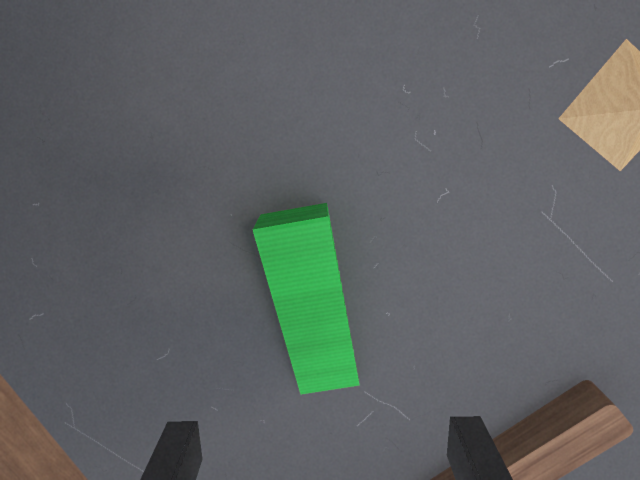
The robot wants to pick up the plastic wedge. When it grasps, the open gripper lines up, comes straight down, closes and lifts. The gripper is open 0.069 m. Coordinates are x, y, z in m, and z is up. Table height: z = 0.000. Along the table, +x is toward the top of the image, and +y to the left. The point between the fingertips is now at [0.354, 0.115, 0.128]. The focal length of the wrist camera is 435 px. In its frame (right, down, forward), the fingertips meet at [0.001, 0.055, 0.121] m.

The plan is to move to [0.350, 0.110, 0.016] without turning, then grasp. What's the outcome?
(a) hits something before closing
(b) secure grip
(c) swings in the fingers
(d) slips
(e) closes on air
b

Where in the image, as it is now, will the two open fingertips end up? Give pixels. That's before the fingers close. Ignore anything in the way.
[265, 288] and [396, 286]

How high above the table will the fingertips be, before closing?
0.016 m

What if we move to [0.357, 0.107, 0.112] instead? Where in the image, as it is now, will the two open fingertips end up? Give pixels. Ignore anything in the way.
[236, 394] and [458, 390]

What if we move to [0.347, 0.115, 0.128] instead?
[202, 461] and [445, 456]

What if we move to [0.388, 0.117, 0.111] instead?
[197, 301] and [434, 297]

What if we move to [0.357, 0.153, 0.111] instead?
[92, 393] and [312, 389]

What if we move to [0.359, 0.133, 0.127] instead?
[132, 422] and [381, 418]

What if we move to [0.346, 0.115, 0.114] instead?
[214, 427] and [432, 423]
